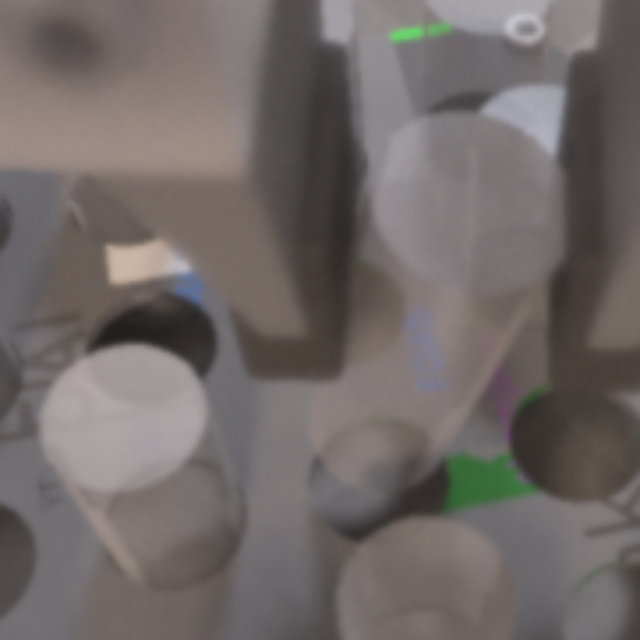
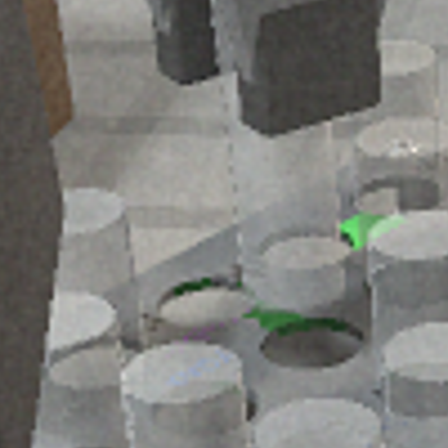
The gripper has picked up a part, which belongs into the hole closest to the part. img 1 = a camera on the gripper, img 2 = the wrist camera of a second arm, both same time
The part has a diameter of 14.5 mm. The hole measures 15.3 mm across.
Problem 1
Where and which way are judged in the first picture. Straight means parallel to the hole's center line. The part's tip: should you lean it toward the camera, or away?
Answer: toward
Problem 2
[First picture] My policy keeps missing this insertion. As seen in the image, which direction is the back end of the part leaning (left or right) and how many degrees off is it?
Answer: Right, 10 degrees
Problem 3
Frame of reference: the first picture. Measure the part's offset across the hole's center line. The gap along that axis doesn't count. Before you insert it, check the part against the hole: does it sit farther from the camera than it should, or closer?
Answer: Farther
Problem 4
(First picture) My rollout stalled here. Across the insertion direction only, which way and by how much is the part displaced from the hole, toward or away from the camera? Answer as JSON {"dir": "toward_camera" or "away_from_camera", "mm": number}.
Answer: {"dir": "away_from_camera", "mm": 2.2}
